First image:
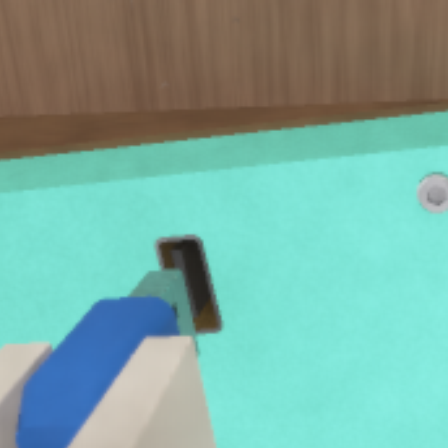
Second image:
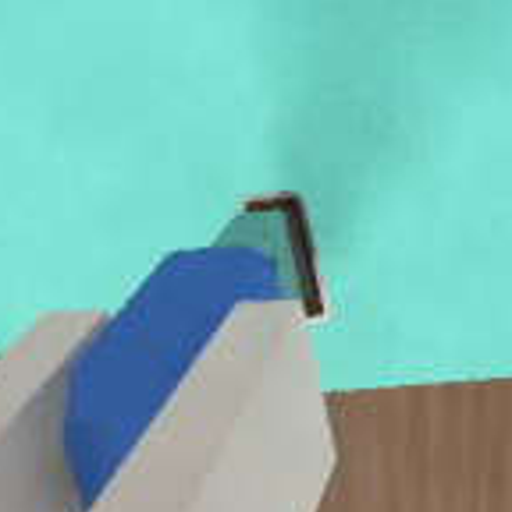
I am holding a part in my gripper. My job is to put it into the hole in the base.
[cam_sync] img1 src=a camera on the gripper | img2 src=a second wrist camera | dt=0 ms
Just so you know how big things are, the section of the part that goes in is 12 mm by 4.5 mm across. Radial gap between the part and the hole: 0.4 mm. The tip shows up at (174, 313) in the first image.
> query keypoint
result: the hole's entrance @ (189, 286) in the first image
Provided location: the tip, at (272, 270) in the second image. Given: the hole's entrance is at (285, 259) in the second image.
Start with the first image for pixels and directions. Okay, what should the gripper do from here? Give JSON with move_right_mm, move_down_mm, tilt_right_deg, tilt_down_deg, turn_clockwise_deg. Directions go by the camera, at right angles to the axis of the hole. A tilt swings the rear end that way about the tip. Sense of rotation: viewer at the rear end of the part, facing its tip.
{"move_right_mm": 0.5, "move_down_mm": -1.4, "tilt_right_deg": 0, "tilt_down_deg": 0, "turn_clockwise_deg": -2}
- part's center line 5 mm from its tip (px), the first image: (162, 330)
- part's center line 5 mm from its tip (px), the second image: (257, 293)
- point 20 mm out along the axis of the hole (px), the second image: (220, 355)
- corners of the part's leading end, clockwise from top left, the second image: (235, 211), (283, 209), (308, 326), (262, 328)
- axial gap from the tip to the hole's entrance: 6 mm
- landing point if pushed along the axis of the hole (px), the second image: (288, 246)
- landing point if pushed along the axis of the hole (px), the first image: (186, 295)

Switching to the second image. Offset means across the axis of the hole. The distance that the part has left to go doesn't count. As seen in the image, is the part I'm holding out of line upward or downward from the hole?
upward

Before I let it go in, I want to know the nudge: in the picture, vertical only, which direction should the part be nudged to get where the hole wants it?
Down
